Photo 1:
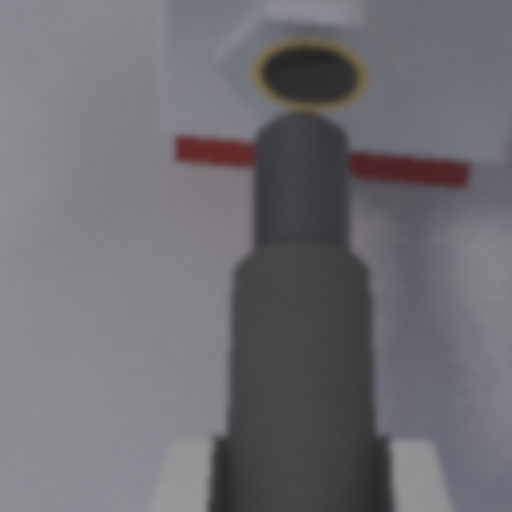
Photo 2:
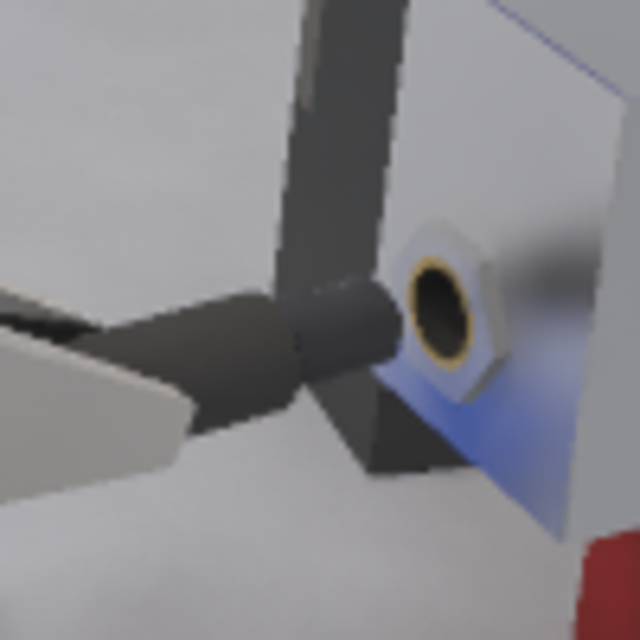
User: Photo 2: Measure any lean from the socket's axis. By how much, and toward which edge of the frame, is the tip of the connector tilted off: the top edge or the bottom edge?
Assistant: 2.5° toward the top edge

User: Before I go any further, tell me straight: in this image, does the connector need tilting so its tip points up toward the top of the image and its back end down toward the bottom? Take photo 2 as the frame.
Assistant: No

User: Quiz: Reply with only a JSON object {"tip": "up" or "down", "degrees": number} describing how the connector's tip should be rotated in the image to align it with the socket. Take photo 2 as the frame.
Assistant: {"tip": "down", "degrees": 2.5}

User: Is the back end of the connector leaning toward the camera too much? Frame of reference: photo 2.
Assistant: Yes

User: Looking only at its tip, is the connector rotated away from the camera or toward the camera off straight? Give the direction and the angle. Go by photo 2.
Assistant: Away from the camera, 3.2°

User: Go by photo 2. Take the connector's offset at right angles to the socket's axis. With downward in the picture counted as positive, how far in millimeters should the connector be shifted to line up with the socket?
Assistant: +0.7 mm

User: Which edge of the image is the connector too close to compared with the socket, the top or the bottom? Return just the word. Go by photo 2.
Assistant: top

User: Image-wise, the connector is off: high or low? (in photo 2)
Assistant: High
